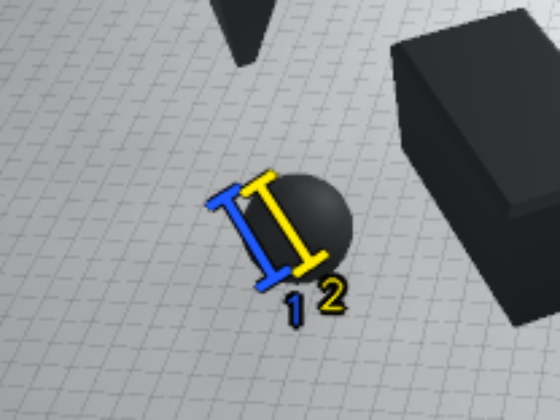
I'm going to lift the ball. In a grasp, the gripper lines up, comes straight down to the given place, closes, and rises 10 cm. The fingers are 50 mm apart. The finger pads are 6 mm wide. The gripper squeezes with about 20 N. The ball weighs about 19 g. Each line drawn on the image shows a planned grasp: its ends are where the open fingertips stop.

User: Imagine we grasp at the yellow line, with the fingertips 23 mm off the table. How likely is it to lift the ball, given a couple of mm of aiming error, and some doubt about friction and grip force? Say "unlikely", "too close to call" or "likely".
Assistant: likely
